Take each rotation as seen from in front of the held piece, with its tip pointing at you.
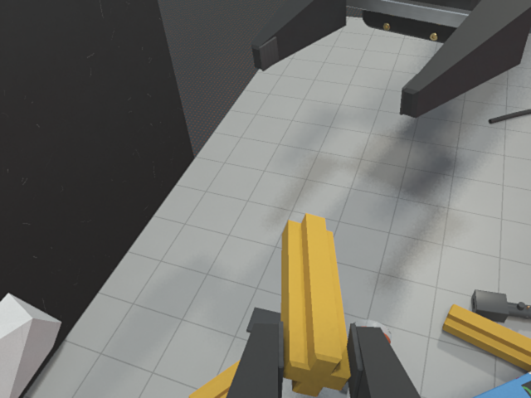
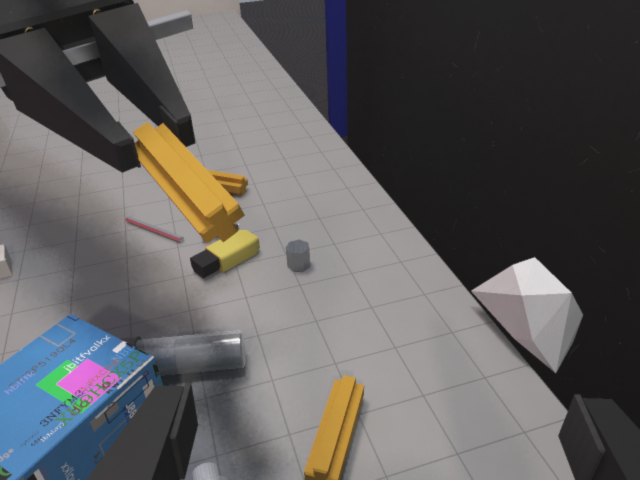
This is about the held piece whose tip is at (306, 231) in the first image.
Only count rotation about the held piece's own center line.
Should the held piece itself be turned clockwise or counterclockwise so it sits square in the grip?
clockwise
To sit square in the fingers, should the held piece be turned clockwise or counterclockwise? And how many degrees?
clockwise, 17 degrees
